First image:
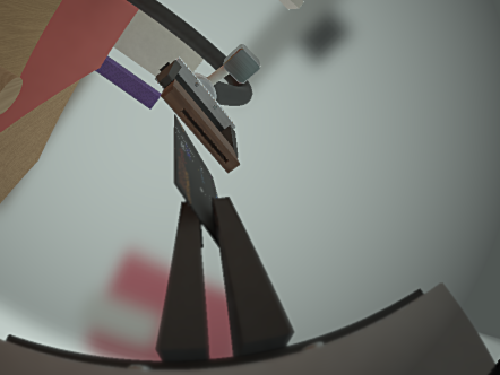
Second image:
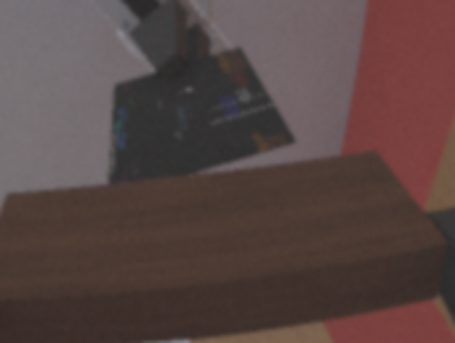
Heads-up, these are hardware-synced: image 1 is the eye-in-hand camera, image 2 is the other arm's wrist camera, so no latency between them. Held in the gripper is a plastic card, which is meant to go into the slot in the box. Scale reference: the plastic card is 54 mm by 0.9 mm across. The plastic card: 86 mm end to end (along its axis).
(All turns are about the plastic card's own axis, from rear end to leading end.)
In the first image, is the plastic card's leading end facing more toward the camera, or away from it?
Away

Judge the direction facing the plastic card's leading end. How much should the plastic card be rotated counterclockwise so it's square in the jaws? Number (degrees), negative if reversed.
+23
